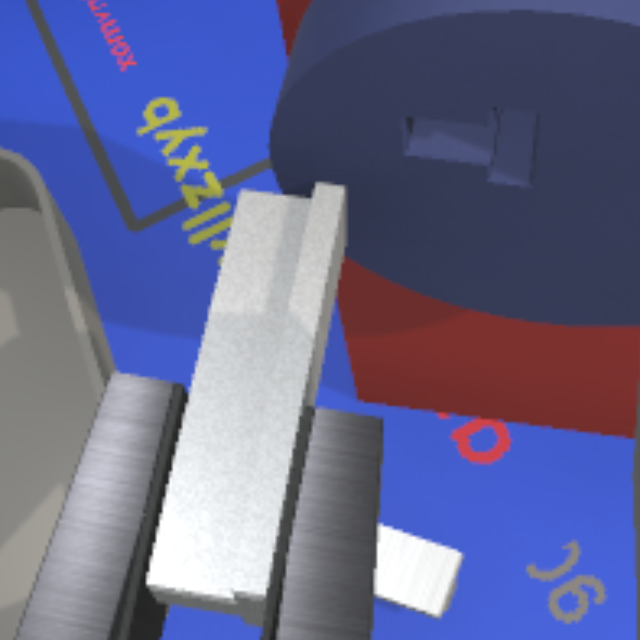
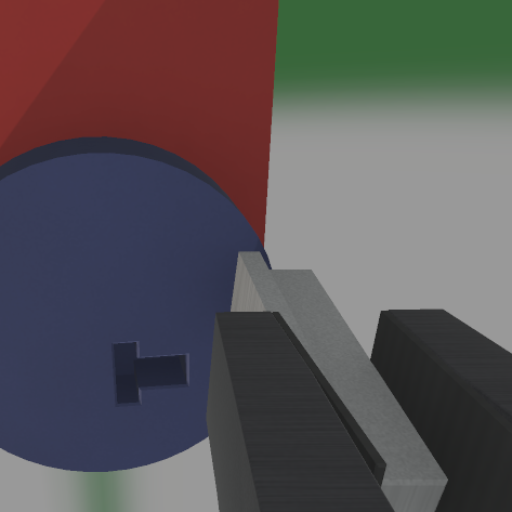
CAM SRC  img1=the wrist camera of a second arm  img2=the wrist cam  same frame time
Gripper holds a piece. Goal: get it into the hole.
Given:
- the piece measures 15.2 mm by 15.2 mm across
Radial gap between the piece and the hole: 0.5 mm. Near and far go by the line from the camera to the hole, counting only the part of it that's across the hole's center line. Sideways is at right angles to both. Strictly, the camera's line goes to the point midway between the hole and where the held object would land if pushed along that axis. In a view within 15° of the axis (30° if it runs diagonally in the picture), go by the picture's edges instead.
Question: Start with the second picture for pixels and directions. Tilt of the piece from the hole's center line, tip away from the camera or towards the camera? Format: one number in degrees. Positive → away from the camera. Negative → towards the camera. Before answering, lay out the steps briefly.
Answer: If it were straight, the piece would be seen about 29° from end-on
It's seen about 32° from end-on
Its rear end leans 32 - 29 = 3° away from the camera, so its tip points towards the camera
Final answer: -3
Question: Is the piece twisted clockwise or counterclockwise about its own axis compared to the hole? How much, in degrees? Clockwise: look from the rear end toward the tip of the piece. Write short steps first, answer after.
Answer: Across its tip, its midline runs from (236, 283) to (304, 283)
Matched to the hole, that would run from (236, 285) to (305, 281)
So it's rolled about 4° clockwise
Final answer: clockwise, 4°
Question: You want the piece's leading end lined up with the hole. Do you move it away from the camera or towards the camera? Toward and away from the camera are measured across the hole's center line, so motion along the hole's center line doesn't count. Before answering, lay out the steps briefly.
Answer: The second picture: tip at (270, 283), hole at (151, 373)
The first picture: tip at (294, 207), hole at (469, 143)
Let g be the gap along the axis, d the offset away from the second picture's camera, and s the offset to the right in the second picture
s ≈ 30.7 mm
In the second picture it looks -13.4 mm out along the axis: 0.54 g + 0.83 d - 0.16 s = -13.4
In the first picture it looks 13.1 mm out along the axis: 0.84 g - 0.5 d + 0.23 s = 13.1
Solving: g = 0.8 mm, d = -10.7 mm
Final answer: away
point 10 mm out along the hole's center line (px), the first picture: (457, 210)
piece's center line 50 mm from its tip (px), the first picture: (223, 534)
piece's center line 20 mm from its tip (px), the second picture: (297, 335)
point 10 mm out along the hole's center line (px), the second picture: (156, 398)
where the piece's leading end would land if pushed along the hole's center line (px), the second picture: (269, 281)
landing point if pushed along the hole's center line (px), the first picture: (295, 202)
